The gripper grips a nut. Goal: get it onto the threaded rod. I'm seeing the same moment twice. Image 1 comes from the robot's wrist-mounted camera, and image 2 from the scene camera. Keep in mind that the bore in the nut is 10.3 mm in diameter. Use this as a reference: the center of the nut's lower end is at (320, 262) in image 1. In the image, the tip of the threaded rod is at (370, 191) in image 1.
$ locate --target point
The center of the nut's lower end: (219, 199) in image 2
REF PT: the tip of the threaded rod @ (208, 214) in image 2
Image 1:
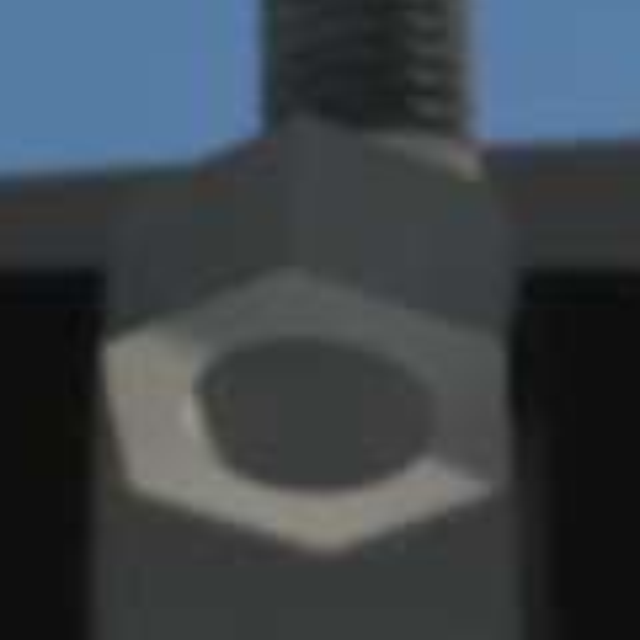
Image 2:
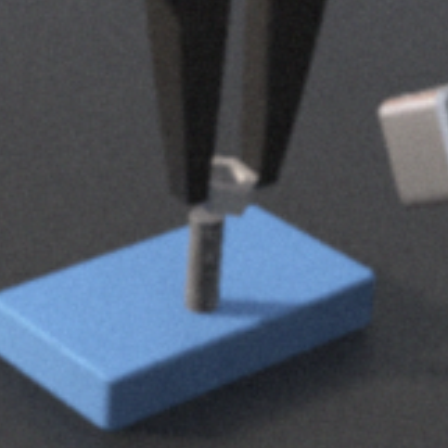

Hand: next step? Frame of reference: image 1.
Swing the nut's back end 3 degrees right and 9 degrees to the far side, pivoting on its leading end. Shift the nut 2.3 mm right and 1.7 mm to the far side. Then guide it straight on.
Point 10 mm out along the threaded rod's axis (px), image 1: (375, 388)
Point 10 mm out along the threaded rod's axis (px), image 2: (210, 181)
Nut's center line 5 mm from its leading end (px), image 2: (223, 184)
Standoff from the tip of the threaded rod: 4.7 mm
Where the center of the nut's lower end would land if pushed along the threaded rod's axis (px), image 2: (218, 215)
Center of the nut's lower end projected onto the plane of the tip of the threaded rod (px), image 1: (318, 171)
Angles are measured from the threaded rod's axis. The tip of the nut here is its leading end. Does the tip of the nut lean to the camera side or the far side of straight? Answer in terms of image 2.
It leans to the far side, by 5°.
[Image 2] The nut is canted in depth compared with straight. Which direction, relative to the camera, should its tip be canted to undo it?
Toward the camera
